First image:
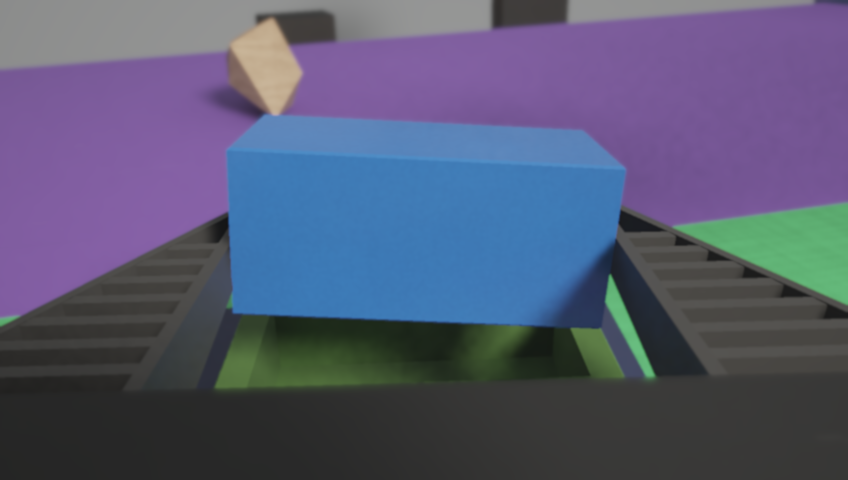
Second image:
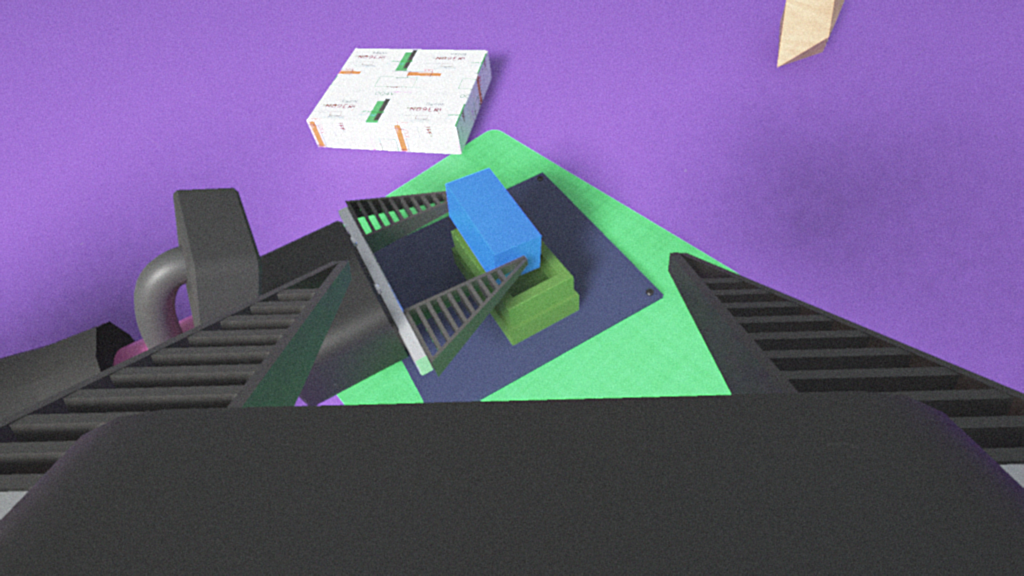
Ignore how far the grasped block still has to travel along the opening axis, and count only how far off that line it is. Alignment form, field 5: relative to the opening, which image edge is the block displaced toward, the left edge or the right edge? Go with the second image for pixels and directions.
Left edge
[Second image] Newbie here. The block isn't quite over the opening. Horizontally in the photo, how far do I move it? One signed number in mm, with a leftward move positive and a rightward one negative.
-7 mm
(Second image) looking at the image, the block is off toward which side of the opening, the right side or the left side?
the left side
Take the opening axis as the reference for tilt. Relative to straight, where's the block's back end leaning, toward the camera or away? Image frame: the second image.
It's leaning toward the camera.
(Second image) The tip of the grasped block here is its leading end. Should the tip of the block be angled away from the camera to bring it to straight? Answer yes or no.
no
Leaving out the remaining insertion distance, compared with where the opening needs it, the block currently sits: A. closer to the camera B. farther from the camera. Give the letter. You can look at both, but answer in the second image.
A
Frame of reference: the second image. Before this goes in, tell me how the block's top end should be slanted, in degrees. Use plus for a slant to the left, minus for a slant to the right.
+5.3°
